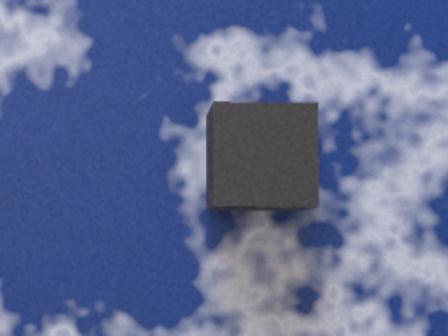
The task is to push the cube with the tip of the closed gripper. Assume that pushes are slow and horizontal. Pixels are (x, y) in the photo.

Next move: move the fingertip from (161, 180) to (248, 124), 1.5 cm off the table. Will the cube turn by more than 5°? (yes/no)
yes
